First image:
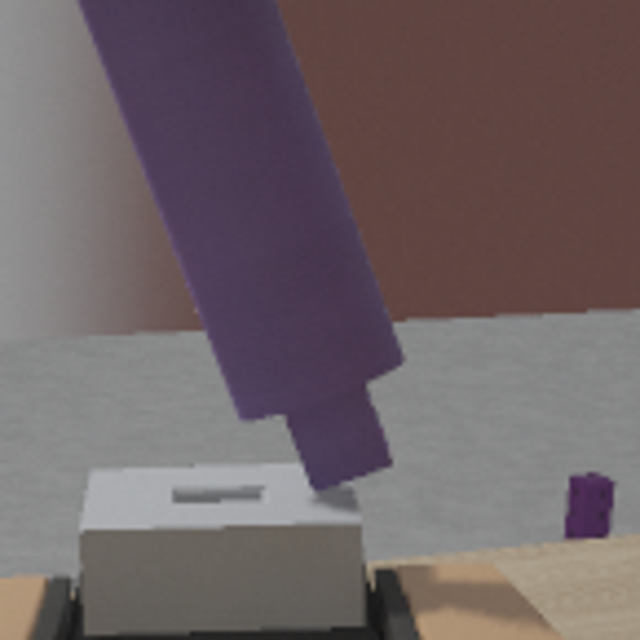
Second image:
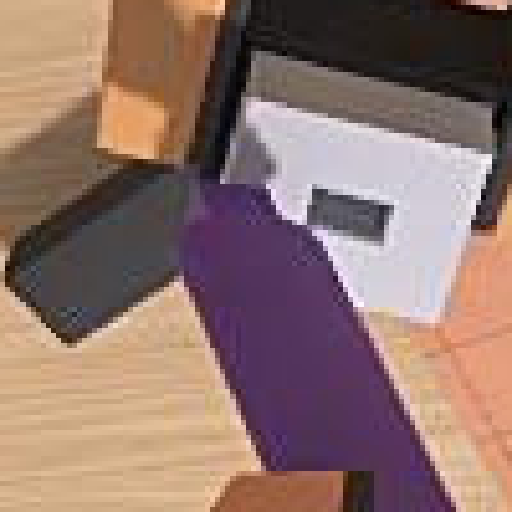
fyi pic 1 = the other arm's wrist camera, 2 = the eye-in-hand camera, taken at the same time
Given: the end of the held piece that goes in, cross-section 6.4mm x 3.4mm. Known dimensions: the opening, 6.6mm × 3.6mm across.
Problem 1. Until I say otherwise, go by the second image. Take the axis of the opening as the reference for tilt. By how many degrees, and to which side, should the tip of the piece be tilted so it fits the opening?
19° to the right
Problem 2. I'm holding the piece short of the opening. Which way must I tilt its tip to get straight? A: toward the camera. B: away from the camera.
B
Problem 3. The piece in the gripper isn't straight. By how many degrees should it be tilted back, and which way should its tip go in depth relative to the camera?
3°, tip away from the camera
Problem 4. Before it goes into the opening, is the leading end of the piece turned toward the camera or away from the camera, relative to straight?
toward
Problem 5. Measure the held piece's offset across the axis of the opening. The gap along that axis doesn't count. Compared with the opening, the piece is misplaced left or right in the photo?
Left
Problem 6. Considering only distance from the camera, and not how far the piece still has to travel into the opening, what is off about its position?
It is too close to the camera
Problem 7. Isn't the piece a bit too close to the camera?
Yes
